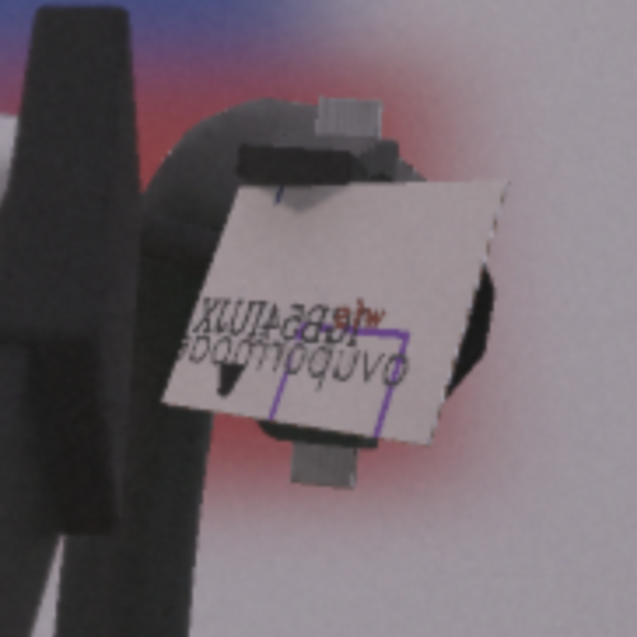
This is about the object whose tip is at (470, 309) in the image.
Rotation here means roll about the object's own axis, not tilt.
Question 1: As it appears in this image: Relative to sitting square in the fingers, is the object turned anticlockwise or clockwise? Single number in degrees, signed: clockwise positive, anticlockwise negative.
18.4
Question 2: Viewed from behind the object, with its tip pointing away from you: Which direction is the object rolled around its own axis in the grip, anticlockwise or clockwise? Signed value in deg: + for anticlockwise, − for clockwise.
18.4
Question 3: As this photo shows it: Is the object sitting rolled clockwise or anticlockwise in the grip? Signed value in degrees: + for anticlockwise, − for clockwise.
-18.4
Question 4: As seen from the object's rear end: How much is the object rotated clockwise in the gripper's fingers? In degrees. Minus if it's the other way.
-18.4
